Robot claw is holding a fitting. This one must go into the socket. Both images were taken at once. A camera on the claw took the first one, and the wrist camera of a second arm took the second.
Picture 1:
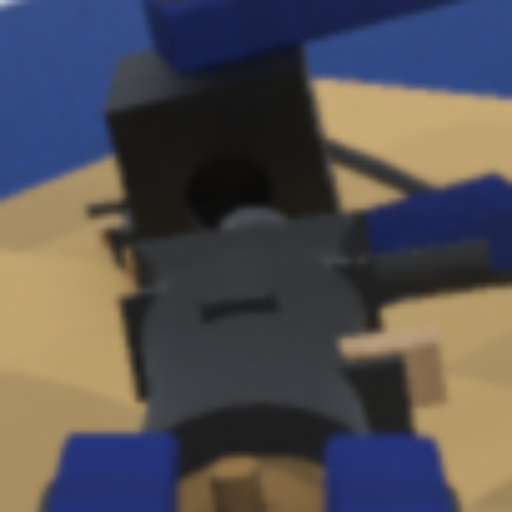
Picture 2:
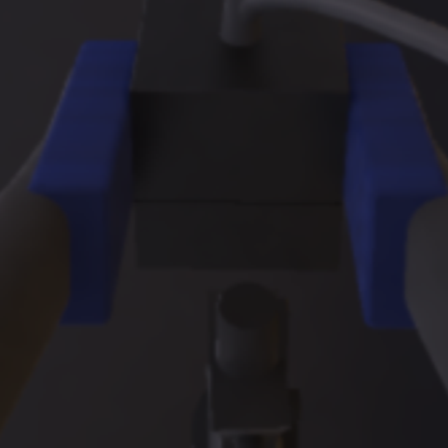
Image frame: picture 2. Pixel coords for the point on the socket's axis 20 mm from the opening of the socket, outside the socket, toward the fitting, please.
(238, 329)

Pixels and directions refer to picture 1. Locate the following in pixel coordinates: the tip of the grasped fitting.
(255, 246)

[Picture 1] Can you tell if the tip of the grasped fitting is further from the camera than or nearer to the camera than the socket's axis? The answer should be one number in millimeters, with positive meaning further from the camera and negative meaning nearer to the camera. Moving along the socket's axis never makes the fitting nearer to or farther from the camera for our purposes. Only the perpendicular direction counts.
+0.6

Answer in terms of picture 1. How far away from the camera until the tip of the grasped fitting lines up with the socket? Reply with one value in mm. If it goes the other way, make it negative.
-0.6

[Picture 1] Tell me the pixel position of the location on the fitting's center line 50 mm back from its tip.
(251, 472)

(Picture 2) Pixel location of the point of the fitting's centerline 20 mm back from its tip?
(245, 418)

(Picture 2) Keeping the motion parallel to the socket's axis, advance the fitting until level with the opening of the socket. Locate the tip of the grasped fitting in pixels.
(249, 219)

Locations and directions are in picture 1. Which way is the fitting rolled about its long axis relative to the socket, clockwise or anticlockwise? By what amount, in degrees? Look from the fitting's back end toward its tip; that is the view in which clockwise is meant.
Clockwise, 4°

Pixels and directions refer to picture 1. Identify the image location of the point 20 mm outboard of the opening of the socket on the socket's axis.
(227, 262)

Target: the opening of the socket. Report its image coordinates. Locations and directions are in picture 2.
(239, 205)

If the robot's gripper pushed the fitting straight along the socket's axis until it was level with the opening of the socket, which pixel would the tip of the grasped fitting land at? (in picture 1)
(255, 203)

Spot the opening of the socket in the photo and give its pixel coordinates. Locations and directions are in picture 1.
(229, 197)

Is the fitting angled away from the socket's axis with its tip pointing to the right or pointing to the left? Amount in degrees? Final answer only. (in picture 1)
0°

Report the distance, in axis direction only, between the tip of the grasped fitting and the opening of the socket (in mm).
13.4 mm

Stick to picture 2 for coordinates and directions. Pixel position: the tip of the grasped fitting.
(248, 305)

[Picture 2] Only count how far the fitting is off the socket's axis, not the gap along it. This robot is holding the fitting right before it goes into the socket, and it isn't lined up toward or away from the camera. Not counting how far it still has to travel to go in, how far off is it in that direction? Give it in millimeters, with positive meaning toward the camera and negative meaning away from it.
+2.3 mm

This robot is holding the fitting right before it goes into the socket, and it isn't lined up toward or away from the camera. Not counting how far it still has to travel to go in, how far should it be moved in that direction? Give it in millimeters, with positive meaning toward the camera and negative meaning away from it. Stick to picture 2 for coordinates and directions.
-2.3 mm
